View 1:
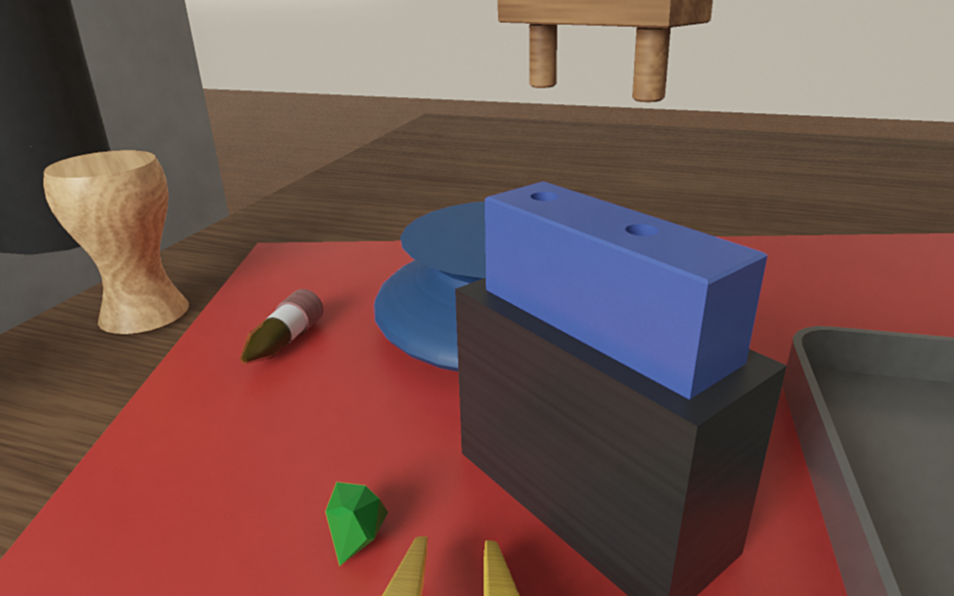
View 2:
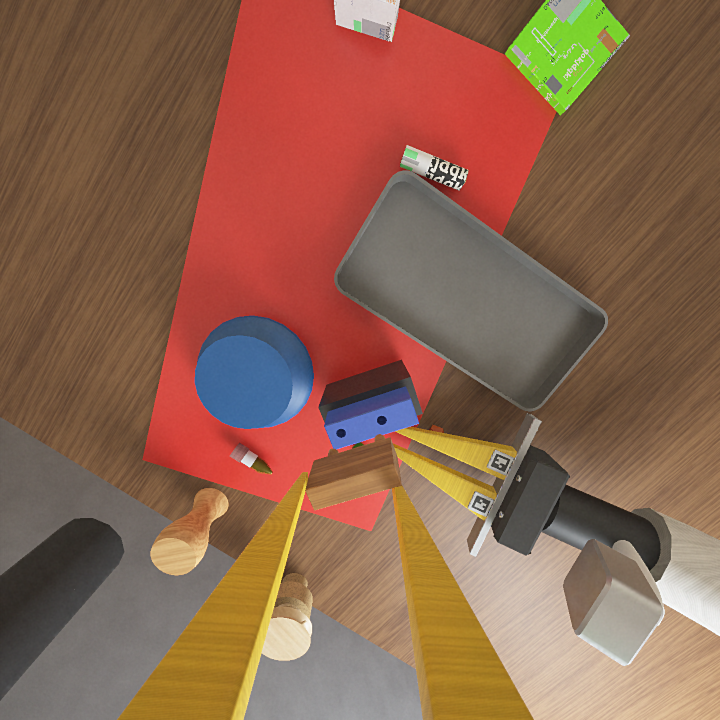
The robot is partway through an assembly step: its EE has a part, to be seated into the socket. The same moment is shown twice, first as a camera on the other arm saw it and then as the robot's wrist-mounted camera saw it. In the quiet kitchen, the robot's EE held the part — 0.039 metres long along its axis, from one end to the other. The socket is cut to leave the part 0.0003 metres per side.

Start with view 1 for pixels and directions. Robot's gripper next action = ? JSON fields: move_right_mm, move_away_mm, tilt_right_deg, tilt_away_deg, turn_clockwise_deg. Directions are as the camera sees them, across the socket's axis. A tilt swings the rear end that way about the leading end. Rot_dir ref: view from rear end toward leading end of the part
{"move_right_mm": 1.1, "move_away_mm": -2.6, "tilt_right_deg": 1, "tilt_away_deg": -1, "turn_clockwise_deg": 0}
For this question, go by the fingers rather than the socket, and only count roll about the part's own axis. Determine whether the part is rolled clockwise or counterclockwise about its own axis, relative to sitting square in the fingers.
counterclockwise
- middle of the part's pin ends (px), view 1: (591, 92)
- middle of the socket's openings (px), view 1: (589, 211)
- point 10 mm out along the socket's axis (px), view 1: (592, 167)
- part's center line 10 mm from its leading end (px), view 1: (593, 41)
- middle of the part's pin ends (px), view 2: (356, 445)
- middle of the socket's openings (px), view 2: (361, 426)
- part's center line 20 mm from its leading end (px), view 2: (354, 465)
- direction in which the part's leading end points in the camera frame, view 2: [0.03, -0.25, 0.97]
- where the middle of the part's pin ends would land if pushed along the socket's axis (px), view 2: (357, 426)
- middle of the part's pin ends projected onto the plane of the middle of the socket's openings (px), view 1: (584, 207)
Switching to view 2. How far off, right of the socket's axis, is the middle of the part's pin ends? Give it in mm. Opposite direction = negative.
-2.8
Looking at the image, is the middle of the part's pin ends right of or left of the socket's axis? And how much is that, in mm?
2.8 mm left
